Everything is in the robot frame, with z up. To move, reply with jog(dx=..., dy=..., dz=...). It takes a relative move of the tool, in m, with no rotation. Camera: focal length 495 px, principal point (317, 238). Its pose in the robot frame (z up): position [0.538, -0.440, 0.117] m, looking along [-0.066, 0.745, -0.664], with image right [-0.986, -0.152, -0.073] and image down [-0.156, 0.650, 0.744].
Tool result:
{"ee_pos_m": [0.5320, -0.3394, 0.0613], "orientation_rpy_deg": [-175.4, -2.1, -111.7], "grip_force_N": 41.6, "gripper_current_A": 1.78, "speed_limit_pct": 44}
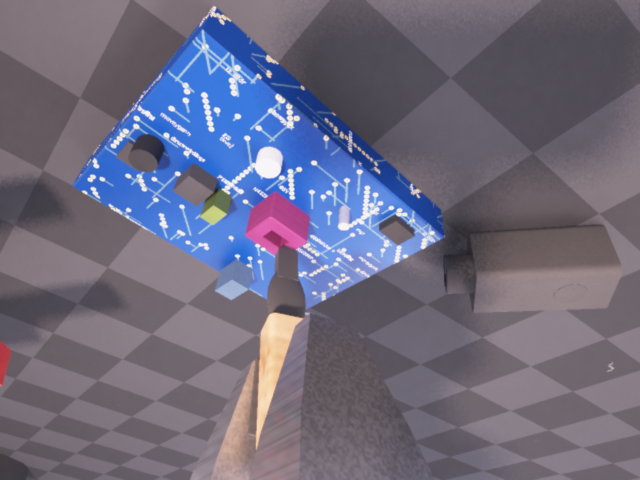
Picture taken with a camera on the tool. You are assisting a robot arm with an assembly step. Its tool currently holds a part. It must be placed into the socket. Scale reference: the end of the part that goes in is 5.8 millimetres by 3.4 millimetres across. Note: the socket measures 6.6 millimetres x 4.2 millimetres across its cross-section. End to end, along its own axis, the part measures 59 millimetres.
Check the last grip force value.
41.6 N

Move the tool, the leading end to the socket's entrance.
jog(dx=0.0034, dy=-0.0022, dz=-0.0017)

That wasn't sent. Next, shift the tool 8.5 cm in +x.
jog(dx=0.0850, dy=0.0000, dz=0.0000)
